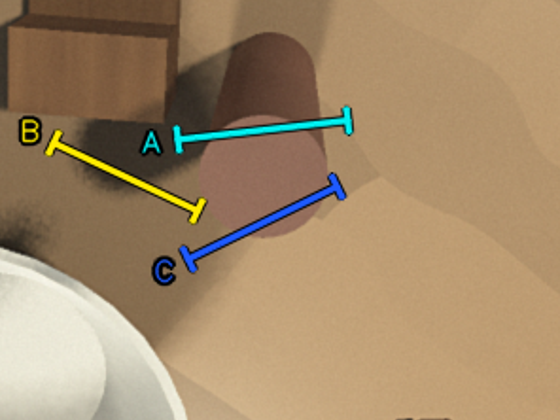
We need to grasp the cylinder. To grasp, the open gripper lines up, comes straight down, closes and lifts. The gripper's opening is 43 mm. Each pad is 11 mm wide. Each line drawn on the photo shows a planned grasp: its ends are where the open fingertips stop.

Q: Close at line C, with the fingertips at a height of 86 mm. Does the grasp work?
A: No.
